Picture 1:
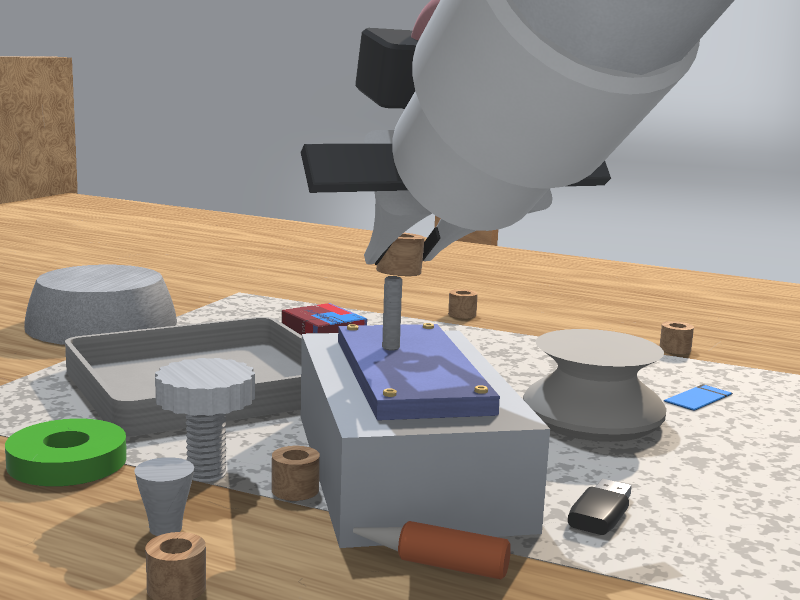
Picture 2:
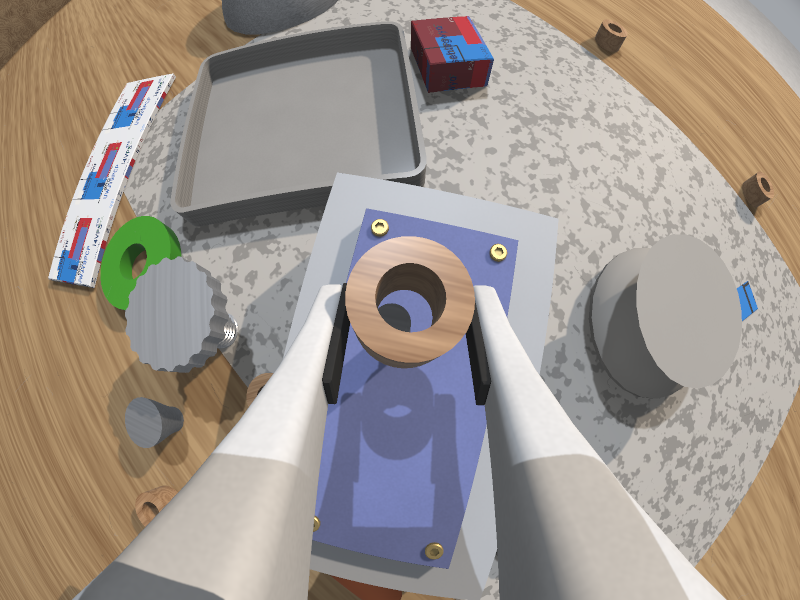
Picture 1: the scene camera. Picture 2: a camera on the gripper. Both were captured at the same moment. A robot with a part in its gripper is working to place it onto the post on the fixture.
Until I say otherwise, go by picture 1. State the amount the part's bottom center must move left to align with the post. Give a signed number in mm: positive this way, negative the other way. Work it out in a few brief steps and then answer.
Bottom at (398, 271), post at (393, 277)
Gap along the axis ≈ 2.0 mm
Pushed straight on, it lands at (398, 276)
Its miss has a component of 5.0 px right
Scale that way ≈ 2.47 px/mm
Offset = 5.0 / 2.47 = 2.0 mm
Answer: 2.0
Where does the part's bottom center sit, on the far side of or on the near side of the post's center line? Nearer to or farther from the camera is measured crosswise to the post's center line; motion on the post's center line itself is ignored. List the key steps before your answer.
Bottom at (398, 271), post at (393, 277)
Gap along the axis ≈ 2.0 mm
Pushed straight on, it lands at (398, 276)
Its miss has a component of 0.9 px to the far side
Scale that way ≈ 0.56 px/mm
Offset = 0.9 / 0.56 = 1.6 mm
Answer: Far side
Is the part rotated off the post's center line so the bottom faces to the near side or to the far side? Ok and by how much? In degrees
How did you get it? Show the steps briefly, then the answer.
If it were straight, the part would be seen about 77° from end-on
It's seen about 80° from end-on
Its tail end leans 80 - 77 = 3° to the far side, so its bottom points to the near side
Answer: Near side, 3°
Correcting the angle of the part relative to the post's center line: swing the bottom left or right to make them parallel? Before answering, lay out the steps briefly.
Bottom at (398, 271)
10 mm back along its center line: (400, 247)
If it were straight, that would be at (399, 247)
The difference has a component of 1.3 px right
At about 2.48 px/mm, that's 1.3 / 2.48 = 0.5 mm
Its tail end leans asin(0.5 / 10) = 3° that way, so its bottom points left
Answer: Right
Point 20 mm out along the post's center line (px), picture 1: (395, 228)
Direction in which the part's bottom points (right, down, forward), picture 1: [-0.09, 0.98, 0.20]
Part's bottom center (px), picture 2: (404, 317)
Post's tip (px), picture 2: (391, 321)
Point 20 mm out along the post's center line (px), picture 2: (385, 298)
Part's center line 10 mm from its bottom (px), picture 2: (408, 304)
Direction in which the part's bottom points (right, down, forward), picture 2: [-0.05, 0.23, 0.97]
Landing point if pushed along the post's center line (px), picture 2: (404, 318)
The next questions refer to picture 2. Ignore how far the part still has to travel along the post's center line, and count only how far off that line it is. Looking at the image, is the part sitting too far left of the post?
No
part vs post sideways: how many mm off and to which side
2.5 mm, right
